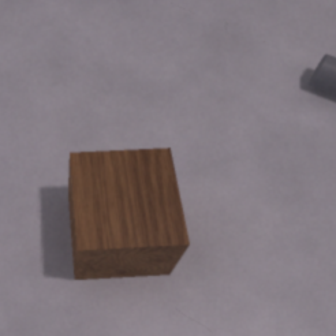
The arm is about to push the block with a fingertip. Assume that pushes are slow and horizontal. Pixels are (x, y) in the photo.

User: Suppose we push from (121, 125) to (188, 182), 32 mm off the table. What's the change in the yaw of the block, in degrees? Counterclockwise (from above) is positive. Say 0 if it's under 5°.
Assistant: -26
